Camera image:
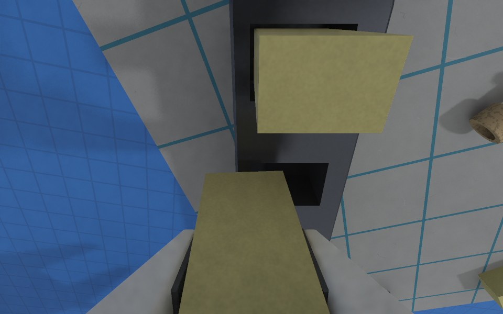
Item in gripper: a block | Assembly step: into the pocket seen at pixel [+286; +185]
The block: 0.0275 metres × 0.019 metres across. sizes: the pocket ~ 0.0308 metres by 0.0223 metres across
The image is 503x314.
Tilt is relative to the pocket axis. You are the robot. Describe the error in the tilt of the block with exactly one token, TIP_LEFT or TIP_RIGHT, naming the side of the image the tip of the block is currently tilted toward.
TIP_LEFT
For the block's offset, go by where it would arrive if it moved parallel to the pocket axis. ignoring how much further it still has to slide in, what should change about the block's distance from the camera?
make it farther
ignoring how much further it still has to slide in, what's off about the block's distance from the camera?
it's too close
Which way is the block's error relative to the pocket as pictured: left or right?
Left
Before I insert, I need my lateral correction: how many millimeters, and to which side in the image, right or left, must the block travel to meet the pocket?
16.8 mm, right
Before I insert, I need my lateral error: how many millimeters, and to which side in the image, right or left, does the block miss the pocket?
16.8 mm, left
